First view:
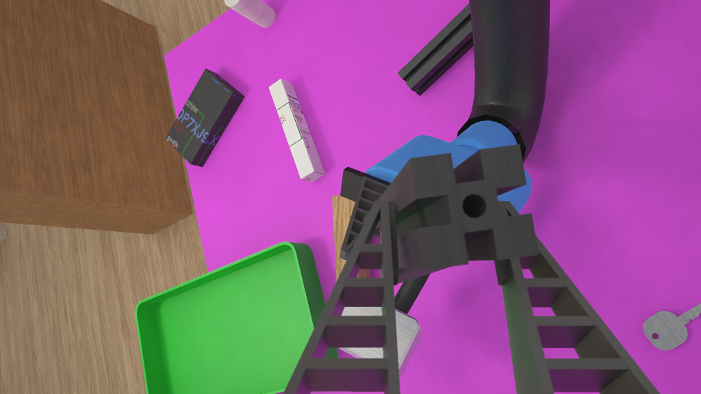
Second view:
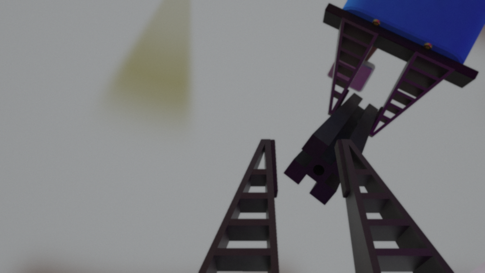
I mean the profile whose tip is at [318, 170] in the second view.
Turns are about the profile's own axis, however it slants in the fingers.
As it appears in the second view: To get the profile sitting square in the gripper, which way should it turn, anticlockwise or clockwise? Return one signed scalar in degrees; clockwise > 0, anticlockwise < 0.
-8

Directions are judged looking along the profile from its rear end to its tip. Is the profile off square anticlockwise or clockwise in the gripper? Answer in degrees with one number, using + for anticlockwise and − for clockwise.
8

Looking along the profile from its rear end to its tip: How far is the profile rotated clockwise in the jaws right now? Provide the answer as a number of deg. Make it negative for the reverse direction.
-8
